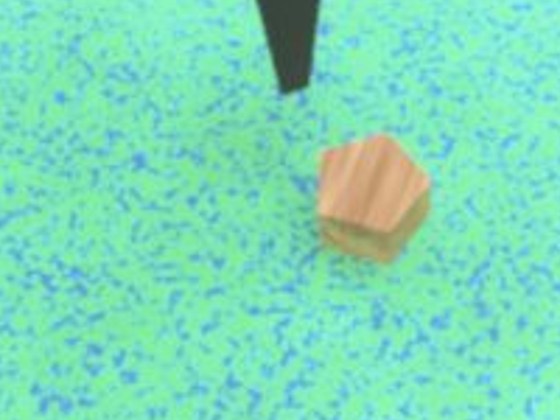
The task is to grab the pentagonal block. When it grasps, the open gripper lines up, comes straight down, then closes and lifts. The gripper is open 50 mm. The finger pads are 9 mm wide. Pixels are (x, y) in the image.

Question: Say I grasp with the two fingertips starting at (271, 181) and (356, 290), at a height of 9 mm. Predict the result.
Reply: A finger catches its edge, and pushes it aside.
